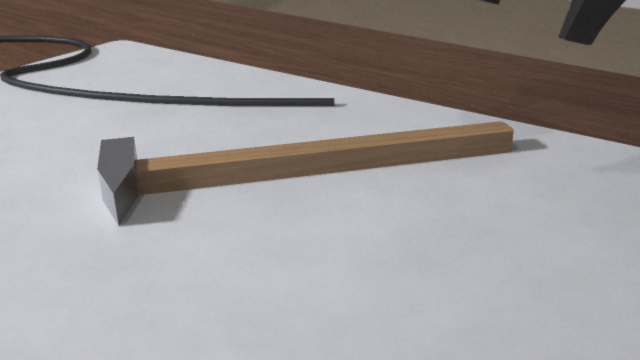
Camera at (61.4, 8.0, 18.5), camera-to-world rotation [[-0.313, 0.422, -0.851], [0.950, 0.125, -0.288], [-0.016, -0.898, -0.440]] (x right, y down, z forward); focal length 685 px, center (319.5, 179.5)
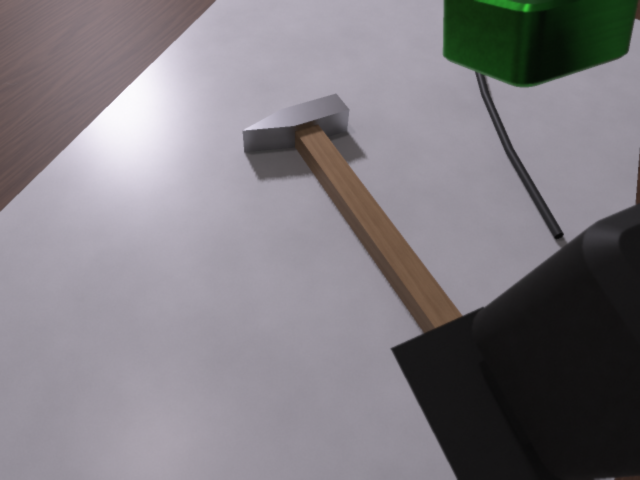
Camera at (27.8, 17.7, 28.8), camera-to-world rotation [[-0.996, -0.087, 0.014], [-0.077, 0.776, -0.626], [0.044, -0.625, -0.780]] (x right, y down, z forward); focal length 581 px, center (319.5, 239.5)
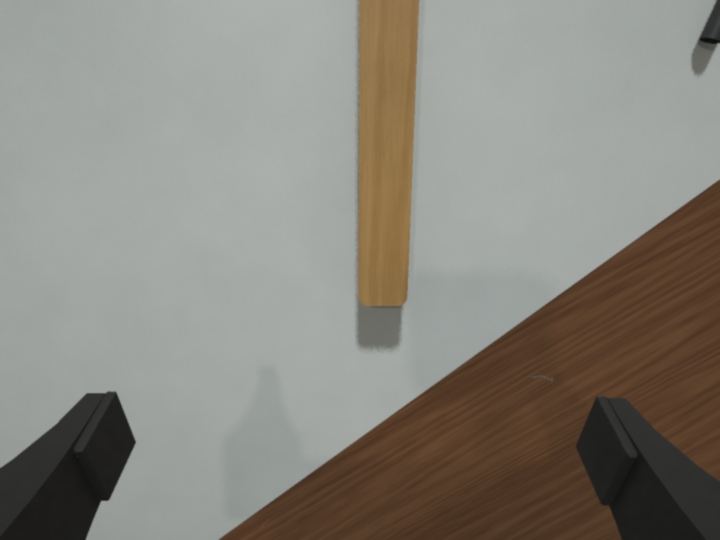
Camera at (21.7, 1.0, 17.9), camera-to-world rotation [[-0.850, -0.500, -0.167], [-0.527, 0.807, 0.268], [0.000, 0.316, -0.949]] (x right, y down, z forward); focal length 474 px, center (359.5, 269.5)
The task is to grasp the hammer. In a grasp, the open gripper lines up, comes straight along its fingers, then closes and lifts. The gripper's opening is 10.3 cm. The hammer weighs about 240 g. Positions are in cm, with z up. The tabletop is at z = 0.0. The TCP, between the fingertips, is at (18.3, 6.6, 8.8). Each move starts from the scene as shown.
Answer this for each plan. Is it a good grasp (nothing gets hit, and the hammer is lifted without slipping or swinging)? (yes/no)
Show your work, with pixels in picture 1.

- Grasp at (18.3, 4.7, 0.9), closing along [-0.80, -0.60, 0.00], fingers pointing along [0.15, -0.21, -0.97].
Open fingertips: (444, 111) and (524, 167)
Their height above the table: 0.9 cm
Way in: clear.
The fingers overlap it by 0.9 cm from their tips.
Width at the pads: 1.9 cm
Once gripped, the pads press on it about 5° from head-on.
Weight: about 240 g
Center of mass: (156, 170)
That's more twist than the pads can resist.
Answer: no

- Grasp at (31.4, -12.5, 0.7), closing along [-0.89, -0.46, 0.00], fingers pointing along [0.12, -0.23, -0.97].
Open fingertips: (155, 156) and (144, 238)
Their height above the table: 0.7 cm
Way in: clear.
The fingers overlap it by 1.1 cm from their tips.
Width at the pads: 1.8 cm
Once gripped, the pads press on it head-on.
Weight: about 240 g
Center of mass: (156, 170)
The pads can hold that.
Answer: yes

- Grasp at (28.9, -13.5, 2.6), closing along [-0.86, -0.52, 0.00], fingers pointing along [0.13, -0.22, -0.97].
Open fingertips: (152, 114) and (153, 180)
Their height above the table: 2.6 cm
Way in: clear.
Between the pads: nothing. They close 0.9 cm short of it.
Answer: no

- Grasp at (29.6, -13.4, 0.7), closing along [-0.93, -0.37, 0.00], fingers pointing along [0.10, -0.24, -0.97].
Open fingertips: (163, 144) and (136, 220)
Their height above the table: 0.7 cm
Way in: clear.
The fingers overlap it by 1.1 cm from their tips.
Width at the pads: 2.0 cm
Once gripped, the pads press on it head-on.
Weight: about 240 g
Center of mass: (156, 170)
The pads can hold that.
Answer: yes

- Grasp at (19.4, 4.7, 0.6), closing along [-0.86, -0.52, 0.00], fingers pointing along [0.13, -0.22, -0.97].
Open fingertips: (448, 120) and (516, 181)
Their height above the table: 0.6 cm
Way in: clear.
The fingers overlap it by 1.2 cm from their tips.
Width at the pads: 1.8 cm
Once gripped, the pads press on it head-on.
Weight: about 240 g
Center of mass: (156, 170)
That's more twist than the pads can resist.
Answer: no

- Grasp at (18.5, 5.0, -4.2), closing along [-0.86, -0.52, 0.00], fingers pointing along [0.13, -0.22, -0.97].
Open fingertips: (449, 176) and (513, 245)
Their height above the table: -4.2 cm
Way in: a finger hits the table at (478, 121).
Answer: no
